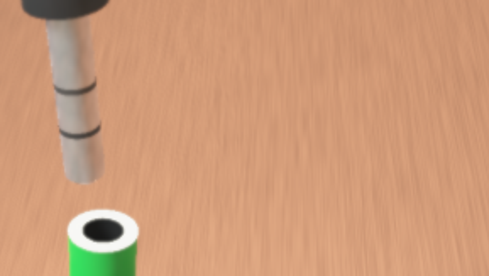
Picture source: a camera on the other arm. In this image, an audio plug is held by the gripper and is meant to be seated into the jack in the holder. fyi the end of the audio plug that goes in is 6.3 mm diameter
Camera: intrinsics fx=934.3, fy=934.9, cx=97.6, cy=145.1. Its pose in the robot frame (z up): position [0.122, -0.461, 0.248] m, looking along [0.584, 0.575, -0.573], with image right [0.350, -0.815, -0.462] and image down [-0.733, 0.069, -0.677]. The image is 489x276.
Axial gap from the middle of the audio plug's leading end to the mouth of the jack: 8 mm
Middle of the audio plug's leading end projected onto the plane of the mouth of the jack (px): (85, 216)
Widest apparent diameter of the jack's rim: 43 px
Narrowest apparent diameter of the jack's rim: 25 px
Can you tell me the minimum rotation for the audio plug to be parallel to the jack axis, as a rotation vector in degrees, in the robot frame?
[4, 4, 0]
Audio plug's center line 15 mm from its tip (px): (76, 93)
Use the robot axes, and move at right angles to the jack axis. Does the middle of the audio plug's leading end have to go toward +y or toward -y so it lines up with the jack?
-y
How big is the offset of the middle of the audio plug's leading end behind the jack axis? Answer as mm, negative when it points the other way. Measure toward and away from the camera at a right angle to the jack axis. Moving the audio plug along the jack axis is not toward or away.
4
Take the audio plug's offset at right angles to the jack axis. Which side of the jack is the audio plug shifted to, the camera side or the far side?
The far side, 4 mm.
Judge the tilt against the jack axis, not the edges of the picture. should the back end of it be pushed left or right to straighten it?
right
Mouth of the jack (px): (103, 230)
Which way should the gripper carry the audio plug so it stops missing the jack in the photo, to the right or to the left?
It should carry it to the right.
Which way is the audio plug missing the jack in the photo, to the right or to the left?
It's missing it to the left.
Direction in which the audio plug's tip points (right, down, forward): [0.09, 0.84, 0.54]
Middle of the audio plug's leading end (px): (85, 176)
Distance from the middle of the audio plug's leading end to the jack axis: 5 mm
